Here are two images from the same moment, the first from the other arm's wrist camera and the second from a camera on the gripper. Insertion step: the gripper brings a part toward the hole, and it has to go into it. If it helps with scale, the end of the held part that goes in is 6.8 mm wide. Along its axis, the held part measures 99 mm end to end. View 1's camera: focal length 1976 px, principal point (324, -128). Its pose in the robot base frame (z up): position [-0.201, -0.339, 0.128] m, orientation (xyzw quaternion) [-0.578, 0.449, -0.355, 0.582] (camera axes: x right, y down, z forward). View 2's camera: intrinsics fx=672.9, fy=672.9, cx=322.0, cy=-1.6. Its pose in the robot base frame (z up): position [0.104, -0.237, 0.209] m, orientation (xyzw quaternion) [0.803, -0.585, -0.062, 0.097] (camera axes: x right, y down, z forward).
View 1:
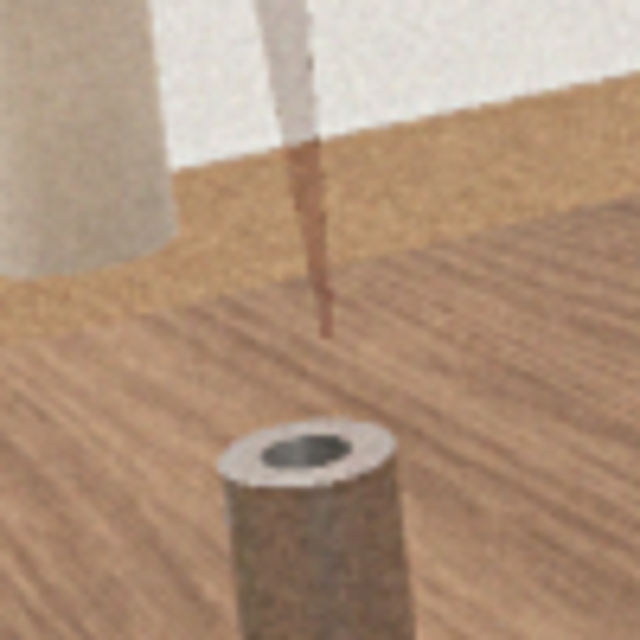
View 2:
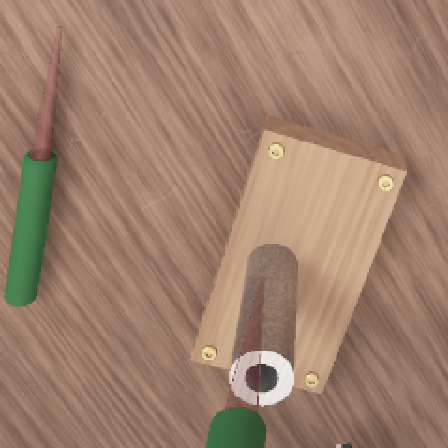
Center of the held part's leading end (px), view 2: (262, 277)
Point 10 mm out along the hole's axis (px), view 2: (258, 409)
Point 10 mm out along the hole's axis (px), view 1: (294, 350)
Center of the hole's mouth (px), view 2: (261, 378)
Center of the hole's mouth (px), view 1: (306, 452)
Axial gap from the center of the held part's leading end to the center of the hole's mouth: 1.2 mm
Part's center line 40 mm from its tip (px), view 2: (242, 406)
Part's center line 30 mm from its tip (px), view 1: (291, 74)
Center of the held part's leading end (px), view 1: (328, 338)
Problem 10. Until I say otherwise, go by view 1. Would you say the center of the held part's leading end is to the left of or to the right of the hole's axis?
Right
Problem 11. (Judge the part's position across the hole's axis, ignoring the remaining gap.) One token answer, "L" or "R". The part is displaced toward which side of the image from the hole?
R
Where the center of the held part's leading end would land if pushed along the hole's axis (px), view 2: (263, 274)
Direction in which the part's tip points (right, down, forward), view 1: [0.14, 0.99, 0.05]
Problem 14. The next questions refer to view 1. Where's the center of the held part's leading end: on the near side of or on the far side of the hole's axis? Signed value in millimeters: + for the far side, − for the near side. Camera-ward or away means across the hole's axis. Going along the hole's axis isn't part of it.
30.7
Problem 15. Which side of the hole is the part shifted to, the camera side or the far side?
The far side, 30.7 mm.
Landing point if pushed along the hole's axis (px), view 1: (329, 349)
